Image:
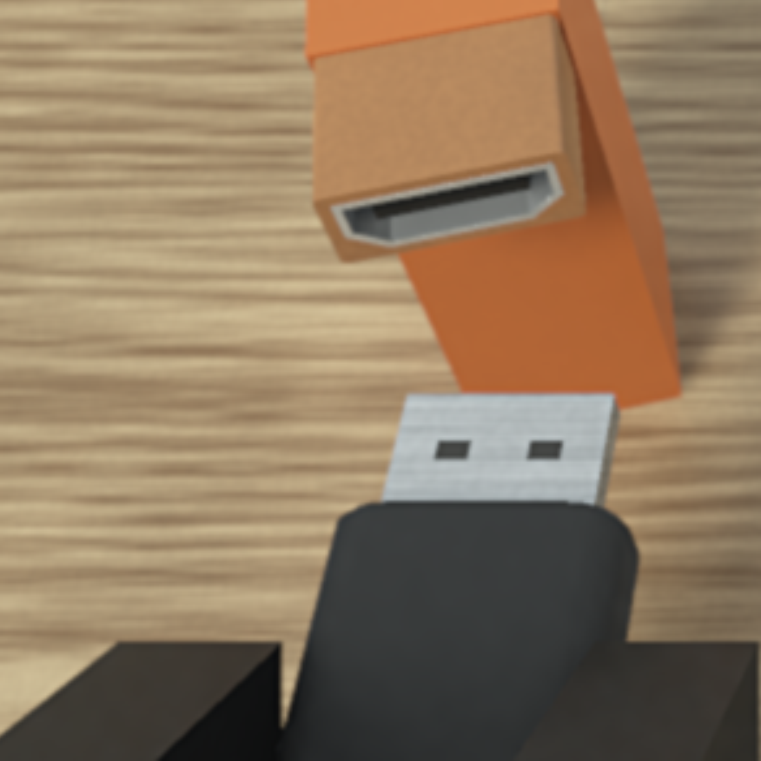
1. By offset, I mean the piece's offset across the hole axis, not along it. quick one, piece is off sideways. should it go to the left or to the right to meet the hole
to the left
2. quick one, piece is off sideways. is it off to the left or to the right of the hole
to the right
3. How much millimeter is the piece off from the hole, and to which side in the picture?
3.8 mm to the right
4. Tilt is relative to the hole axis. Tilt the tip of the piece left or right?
Left
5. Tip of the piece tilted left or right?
Right
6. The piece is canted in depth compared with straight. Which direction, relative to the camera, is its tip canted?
Toward the camera
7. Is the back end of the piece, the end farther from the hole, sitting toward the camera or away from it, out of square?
Away from it
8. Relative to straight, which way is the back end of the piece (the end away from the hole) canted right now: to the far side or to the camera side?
Far side
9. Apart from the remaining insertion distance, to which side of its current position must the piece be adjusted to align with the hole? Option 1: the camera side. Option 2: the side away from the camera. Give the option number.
2
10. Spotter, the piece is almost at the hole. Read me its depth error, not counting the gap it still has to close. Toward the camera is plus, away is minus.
+1.0 mm
